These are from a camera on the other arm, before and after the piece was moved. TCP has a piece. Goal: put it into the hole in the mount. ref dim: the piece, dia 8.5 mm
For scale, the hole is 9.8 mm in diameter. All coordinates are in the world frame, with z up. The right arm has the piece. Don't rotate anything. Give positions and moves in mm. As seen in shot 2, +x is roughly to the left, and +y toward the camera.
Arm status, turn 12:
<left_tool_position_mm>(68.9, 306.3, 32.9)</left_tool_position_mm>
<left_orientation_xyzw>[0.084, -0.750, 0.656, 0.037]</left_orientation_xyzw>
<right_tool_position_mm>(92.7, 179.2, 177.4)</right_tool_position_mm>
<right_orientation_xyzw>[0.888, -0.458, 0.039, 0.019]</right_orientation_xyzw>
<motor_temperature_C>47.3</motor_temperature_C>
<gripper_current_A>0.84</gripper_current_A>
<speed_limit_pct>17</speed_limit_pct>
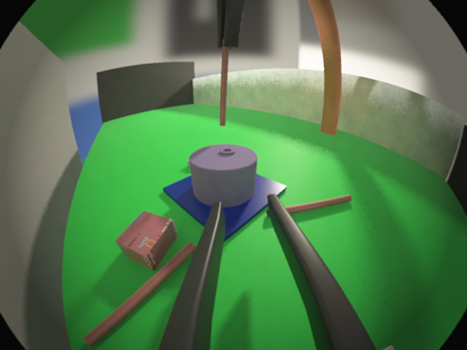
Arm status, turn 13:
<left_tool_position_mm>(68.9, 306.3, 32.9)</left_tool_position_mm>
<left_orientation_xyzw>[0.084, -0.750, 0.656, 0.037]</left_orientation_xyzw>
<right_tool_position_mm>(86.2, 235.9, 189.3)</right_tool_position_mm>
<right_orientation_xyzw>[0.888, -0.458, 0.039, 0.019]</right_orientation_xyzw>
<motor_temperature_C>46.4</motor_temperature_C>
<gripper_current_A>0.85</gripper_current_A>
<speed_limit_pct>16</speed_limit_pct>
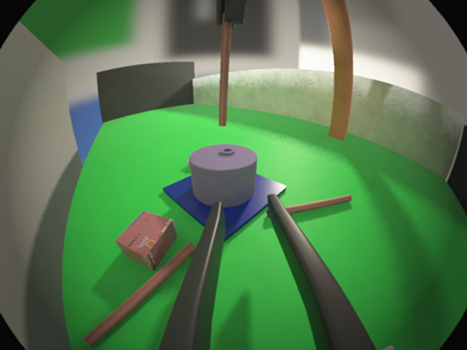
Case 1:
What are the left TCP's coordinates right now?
(68.9, 306.3, 32.9)
